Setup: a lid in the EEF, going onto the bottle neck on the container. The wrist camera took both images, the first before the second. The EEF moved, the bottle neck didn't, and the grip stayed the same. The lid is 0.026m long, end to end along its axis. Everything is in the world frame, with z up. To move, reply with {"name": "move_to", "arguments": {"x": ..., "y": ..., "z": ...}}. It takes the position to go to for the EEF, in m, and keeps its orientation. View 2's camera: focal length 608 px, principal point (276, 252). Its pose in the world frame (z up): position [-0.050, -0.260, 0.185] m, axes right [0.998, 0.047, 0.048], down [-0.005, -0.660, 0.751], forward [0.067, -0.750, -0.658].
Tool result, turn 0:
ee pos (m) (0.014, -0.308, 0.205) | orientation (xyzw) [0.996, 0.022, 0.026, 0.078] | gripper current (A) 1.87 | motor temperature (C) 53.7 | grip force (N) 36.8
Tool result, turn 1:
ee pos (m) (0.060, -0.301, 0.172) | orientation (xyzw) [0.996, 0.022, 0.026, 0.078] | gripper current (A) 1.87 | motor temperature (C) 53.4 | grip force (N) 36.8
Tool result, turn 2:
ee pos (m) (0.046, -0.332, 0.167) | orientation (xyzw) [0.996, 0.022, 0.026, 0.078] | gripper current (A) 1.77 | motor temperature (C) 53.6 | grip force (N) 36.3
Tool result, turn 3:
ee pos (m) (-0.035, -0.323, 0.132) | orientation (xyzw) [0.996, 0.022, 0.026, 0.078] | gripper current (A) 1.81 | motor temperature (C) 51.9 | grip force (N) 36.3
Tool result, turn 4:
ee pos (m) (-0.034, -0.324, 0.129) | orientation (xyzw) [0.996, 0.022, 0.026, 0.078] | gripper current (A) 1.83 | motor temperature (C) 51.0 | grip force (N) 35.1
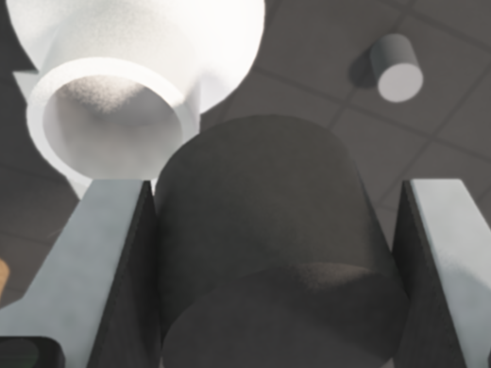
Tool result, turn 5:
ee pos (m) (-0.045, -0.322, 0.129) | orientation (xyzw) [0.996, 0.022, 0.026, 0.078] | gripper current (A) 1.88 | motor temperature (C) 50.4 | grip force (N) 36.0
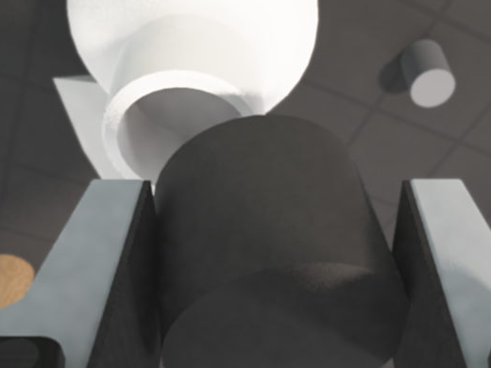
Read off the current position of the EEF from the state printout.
(-0.045, -0.322, 0.129)
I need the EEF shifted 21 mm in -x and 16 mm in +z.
{"name": "move_to", "arguments": {"x": -0.066, "y": -0.322, "z": 0.145}}
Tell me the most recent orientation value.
[0.996, 0.022, 0.026, 0.078]
